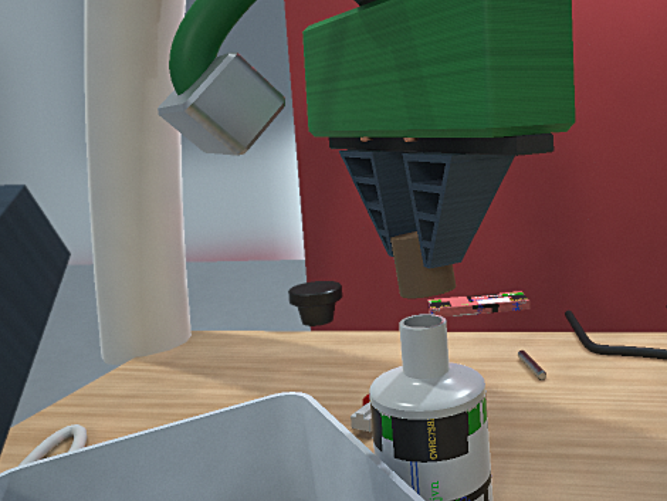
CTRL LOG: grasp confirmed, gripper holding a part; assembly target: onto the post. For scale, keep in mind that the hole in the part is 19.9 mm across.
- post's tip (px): (422, 321)
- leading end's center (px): (428, 291)
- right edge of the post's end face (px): (446, 319)
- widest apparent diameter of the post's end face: 47 px
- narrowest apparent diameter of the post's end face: 14 px
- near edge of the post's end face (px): (423, 328)
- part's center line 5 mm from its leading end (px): (426, 278)
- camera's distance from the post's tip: 25.7 cm
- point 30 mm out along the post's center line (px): (417, 245)
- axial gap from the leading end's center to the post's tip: 11 mm
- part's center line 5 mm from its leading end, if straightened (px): (427, 278)
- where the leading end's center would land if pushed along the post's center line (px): (430, 317)
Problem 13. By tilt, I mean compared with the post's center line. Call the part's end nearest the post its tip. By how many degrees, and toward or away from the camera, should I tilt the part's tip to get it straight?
4 degrees, away from the camera.
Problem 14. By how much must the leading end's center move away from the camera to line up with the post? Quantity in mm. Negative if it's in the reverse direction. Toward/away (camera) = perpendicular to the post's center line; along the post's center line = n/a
-4
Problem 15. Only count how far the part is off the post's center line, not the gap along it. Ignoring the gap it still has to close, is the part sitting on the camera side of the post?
No
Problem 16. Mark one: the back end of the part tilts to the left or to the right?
left
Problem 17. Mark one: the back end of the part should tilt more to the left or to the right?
right
